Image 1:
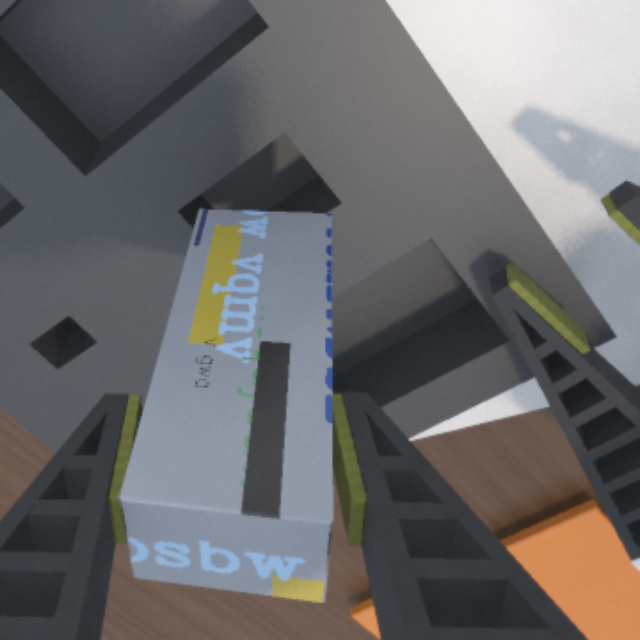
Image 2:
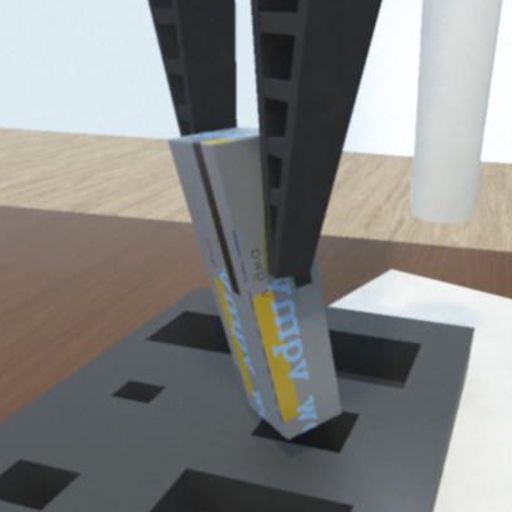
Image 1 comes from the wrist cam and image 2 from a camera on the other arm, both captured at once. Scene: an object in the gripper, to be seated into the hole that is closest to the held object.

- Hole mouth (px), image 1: (258, 207)
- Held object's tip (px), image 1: (263, 247)
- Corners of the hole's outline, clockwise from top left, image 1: (177, 211), (284, 132), (342, 203), (235, 274)
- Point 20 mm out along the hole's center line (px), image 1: (260, 246)
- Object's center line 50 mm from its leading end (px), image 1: (244, 396)
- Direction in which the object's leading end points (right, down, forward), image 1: [0.18, -0.58, 0.80]
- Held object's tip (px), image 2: (292, 408)
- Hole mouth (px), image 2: (306, 424)
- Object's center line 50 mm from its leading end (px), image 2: (258, 265)
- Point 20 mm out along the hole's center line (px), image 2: (303, 378)
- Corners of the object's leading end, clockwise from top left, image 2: (246, 402), (296, 380), (341, 413), (287, 440)
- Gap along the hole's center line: 10.3 mm
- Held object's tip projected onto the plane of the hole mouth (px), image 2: (294, 431)
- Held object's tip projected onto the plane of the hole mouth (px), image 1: (262, 227)

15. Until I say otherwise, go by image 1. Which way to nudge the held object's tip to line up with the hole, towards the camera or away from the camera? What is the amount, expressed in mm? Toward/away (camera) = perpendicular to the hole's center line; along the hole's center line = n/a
Towards, 5.8 mm

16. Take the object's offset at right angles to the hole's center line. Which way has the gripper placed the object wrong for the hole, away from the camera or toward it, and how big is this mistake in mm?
Away from the camera, 5.8 mm.

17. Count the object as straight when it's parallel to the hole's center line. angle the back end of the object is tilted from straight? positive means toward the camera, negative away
-4°

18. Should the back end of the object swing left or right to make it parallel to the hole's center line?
Right

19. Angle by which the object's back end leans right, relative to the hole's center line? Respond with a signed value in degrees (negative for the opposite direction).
-6

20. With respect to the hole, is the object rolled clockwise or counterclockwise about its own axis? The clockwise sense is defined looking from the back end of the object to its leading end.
Clockwise

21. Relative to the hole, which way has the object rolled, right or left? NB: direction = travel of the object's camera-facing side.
Right
